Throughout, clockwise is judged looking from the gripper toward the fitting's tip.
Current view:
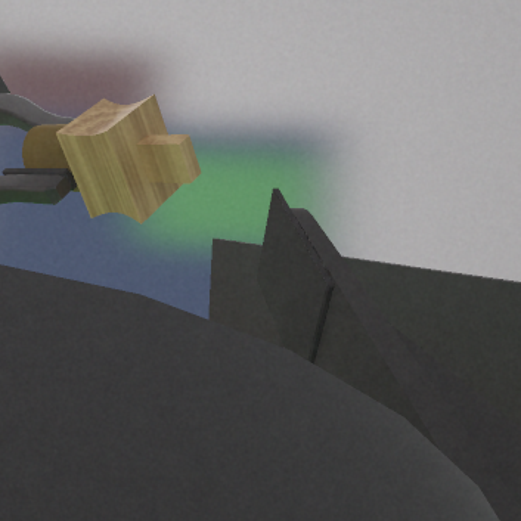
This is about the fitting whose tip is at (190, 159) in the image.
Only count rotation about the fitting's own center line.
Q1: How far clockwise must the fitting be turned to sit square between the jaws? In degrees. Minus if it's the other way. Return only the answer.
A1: 8
